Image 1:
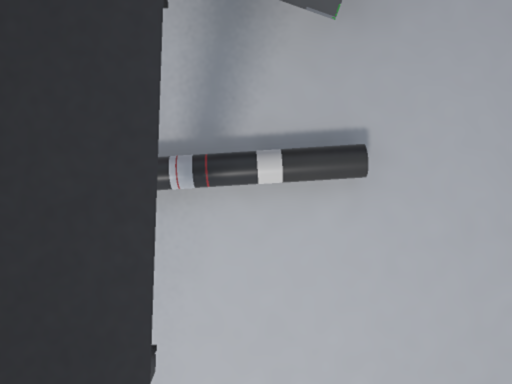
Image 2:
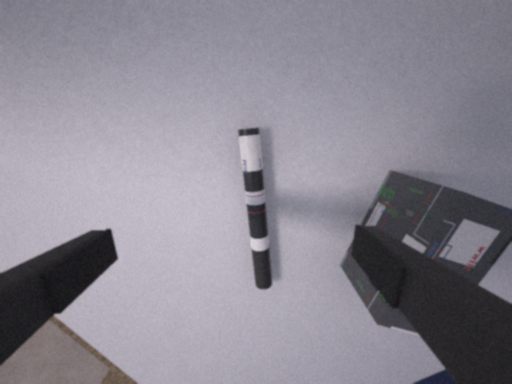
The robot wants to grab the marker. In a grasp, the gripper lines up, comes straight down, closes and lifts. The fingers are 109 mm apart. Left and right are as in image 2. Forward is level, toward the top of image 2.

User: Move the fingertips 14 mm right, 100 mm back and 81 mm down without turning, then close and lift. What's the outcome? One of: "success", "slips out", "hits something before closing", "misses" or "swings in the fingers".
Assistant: misses
